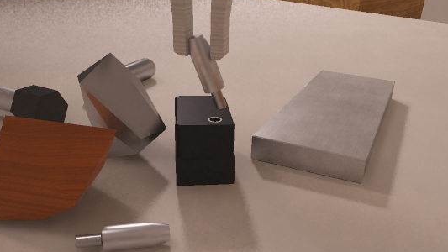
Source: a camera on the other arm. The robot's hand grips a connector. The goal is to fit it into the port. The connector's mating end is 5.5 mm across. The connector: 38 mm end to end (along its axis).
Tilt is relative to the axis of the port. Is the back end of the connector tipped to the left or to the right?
left
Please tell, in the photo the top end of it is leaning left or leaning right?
left
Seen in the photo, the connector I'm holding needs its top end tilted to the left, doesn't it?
No
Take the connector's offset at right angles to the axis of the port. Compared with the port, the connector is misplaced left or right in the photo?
Right
